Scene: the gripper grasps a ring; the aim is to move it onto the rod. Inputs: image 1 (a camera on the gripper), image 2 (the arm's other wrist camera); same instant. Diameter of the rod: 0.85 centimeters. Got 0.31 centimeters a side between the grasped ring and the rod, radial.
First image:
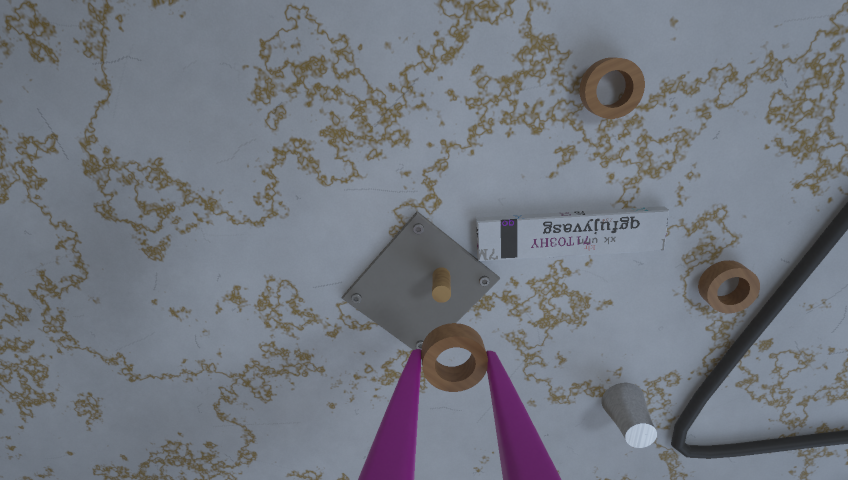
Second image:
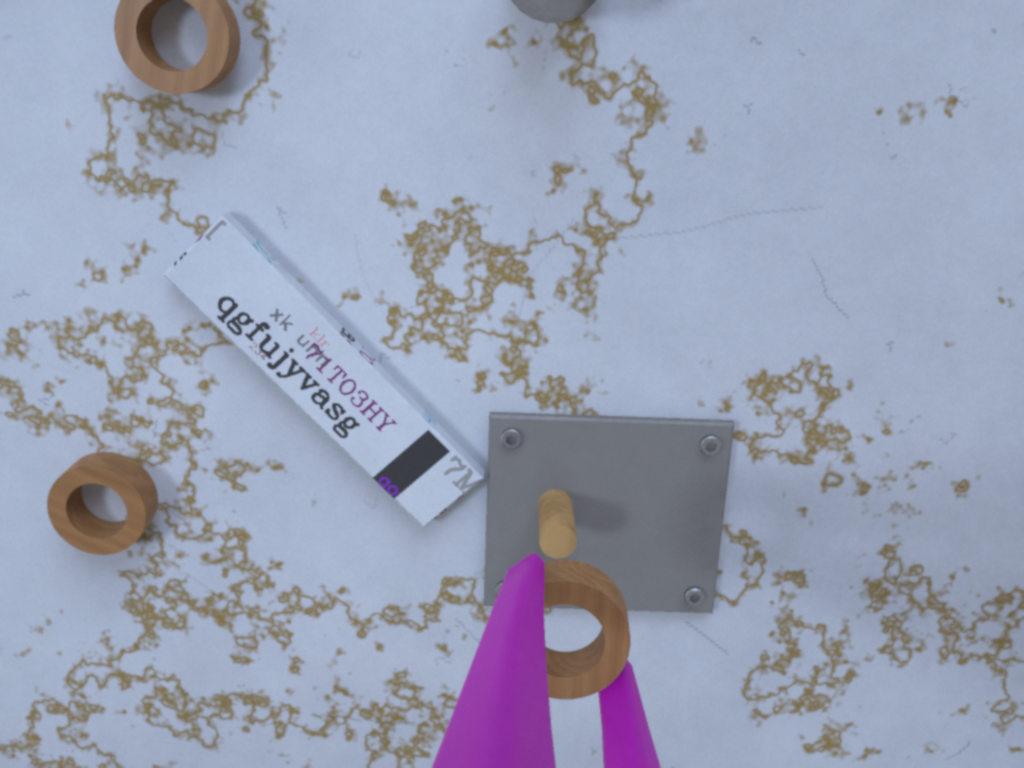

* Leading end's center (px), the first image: (452, 350)
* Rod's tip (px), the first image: (441, 294)
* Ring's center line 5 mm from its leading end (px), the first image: (454, 357)
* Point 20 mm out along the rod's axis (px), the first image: (441, 317)
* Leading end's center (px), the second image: (564, 616)
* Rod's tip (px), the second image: (558, 541)
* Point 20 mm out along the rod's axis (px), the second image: (562, 586)
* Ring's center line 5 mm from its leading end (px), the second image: (564, 629)
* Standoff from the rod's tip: 39.5 mm
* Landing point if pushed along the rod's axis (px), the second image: (556, 522)
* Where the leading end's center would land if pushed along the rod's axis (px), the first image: (450, 299)
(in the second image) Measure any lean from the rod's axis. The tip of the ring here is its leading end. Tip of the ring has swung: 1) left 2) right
2
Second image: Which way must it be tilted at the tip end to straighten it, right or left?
left
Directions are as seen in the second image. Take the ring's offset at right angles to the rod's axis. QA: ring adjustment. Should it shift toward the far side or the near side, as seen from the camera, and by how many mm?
Far side, 4.9 mm
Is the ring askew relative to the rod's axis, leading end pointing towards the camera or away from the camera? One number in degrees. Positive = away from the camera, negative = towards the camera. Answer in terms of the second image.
4
